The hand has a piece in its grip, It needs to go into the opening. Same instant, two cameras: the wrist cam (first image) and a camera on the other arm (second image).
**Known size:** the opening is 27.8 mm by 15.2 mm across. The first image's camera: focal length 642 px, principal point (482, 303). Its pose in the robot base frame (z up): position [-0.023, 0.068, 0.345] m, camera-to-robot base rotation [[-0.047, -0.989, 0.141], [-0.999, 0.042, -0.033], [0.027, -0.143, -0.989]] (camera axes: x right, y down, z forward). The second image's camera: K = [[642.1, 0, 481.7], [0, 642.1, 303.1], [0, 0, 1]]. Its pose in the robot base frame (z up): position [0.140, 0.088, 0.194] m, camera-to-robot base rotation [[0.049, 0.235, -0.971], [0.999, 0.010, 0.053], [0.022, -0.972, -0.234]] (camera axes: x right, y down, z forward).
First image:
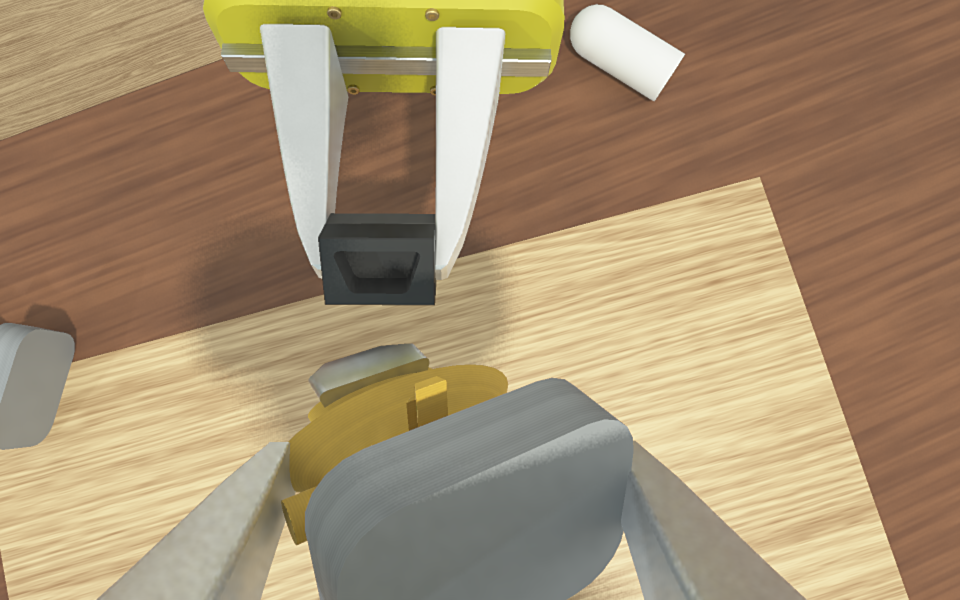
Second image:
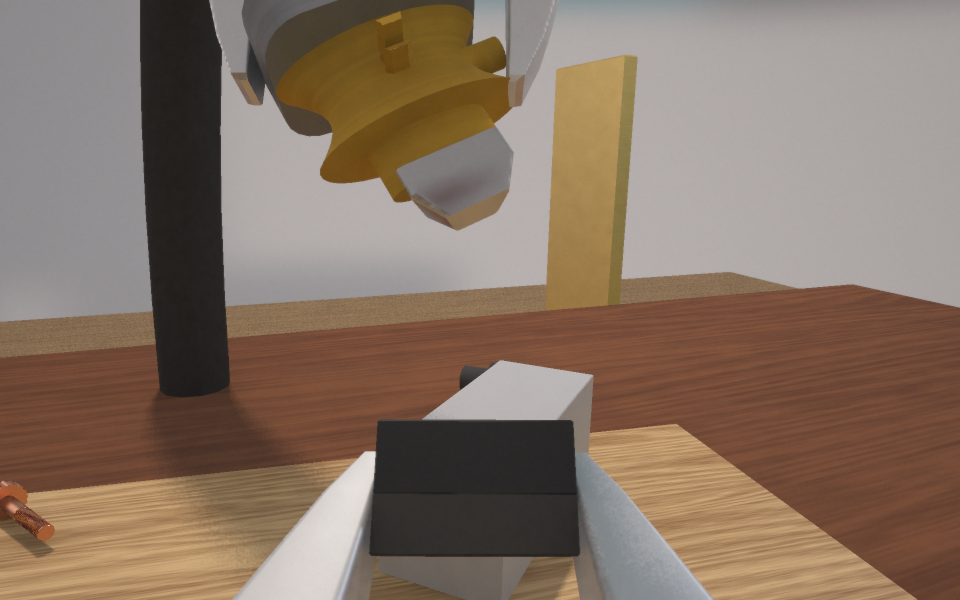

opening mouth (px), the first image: (378, 272)
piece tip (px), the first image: (355, 369)
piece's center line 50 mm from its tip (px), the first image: (450, 489)
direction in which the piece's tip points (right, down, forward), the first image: [-0.52, -0.39, 0.76]
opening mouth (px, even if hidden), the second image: (475, 431)
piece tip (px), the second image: (477, 212)
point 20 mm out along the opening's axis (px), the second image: (476, 339)
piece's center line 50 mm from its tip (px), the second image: (386, 67)
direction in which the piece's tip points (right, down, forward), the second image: [0.49, 0.81, -0.32]
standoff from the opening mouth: 53.1 mm
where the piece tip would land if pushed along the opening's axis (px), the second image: (476, 433)
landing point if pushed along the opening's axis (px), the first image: (377, 280)
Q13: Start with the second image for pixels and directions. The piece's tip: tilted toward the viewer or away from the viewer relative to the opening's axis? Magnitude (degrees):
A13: away, 0.2°
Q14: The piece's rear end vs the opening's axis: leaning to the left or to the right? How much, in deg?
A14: left, 29.5°
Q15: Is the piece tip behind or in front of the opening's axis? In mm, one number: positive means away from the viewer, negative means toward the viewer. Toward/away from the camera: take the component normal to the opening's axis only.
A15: +2.9
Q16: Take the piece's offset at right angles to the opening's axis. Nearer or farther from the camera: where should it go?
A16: nearer
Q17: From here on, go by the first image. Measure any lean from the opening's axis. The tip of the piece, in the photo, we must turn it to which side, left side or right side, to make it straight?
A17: right
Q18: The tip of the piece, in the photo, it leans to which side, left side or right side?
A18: left
